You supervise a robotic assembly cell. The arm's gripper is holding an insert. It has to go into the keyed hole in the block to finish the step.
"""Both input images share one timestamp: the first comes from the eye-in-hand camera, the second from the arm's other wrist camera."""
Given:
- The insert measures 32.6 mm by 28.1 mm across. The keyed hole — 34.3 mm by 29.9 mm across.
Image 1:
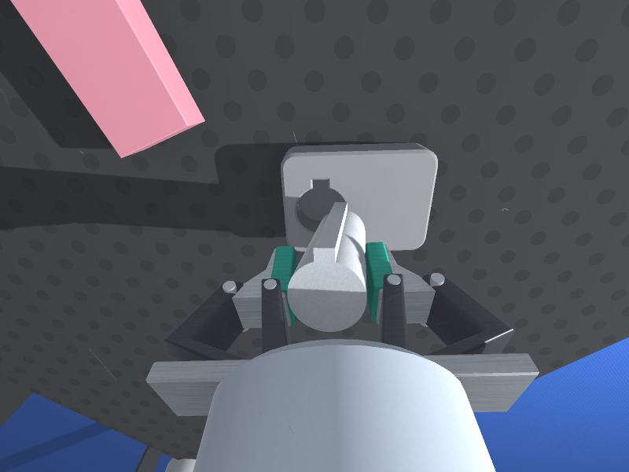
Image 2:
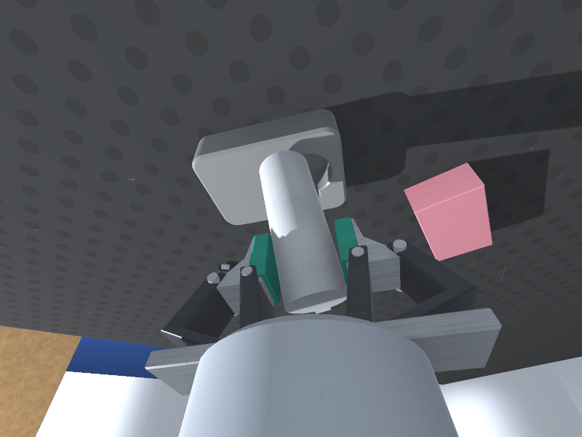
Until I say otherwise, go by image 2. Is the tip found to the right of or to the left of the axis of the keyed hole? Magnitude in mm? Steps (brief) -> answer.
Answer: Tip at (283, 169), keyed hole at (307, 175)
Gap along the axis ≈ 4.6 mm
Pushed straight in, it lands at (283, 164)
Its miss has a component of 23.3 px to the left
Scale that way ≈ 1.66 px/mm
Offset = 23.3 / 1.66 = 14.0 mm
So: Left, 14.0 mm
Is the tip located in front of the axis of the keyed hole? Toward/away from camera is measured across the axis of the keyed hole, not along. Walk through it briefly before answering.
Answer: Image 2: tip at (283, 169), keyed hole at (307, 175)
Image 1: tip at (341, 232), keyed hole at (320, 211)
Let g be the gap along the axis, d the offset away from image 2's camera, and s the offset to the right in image 2
s ≈ -14.0 mm
In image 2 it looks -5.2 mm out along the axis: 0.64 g + 0.77 d + 0.05 s = -5.2
In image 1 it looks 12.3 mm out along the axis: 0.39 g - 0.92 d - 0.11 s = 12.3
Solving: g = 4.7 mm, d = -9.7 mm
So: Yes
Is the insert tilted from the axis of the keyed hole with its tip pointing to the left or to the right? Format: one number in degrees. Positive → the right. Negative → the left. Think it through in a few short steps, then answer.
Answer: Tip at (283, 169)
50 mm back along its center line: (302, 244)
If it were straight, that would be at (285, 238)
The difference has a component of 16.5 px to the right
At about 2.15 px/mm, that's 16.5 / 2.15 = 7.7 mm
Its rear end leans asin(7.7 / 50) = 9° that way, so its tip points to the left
So: -9
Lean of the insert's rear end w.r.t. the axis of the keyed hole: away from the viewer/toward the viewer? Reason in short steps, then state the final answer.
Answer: If it were straight, the insert would be seen about 38° from end-on
It's seen about 47° from end-on
Its rear end leans 47 - 38 = 9° away from the viewer, so its tip points toward the viewer
So: Away
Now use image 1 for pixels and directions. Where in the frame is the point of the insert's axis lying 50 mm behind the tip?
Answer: (333, 265)
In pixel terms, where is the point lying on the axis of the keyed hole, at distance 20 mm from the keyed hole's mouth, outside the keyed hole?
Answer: (320, 226)
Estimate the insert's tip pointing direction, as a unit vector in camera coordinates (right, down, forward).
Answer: [0.16, -0.31, 0.94]
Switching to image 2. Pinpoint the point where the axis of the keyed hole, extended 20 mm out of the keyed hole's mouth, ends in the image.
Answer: (310, 198)
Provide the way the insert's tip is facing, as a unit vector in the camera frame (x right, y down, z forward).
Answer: [-0.20, -0.82, 0.54]
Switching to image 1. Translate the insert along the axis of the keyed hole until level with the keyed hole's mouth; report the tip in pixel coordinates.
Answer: (341, 228)
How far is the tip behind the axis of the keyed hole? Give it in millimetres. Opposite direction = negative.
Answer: 12.4
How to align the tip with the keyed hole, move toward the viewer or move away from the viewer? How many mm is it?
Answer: Toward, 12.4 mm
